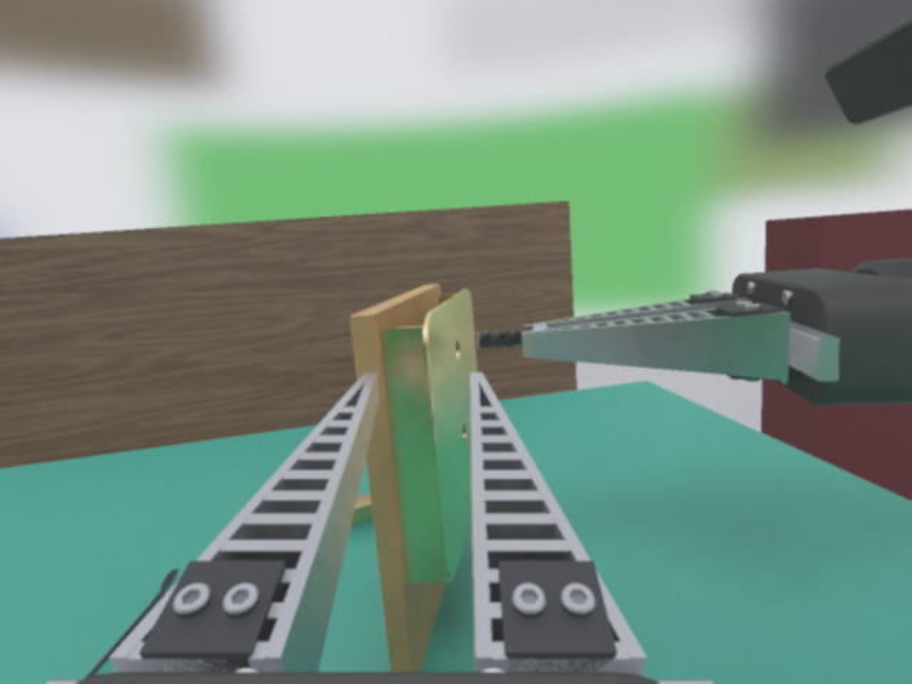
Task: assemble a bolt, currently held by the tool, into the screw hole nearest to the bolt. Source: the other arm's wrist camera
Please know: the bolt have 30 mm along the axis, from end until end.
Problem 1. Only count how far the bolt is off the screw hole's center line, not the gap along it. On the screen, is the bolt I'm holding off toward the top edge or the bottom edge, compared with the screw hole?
top

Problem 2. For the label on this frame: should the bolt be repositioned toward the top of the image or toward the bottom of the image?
Bottom
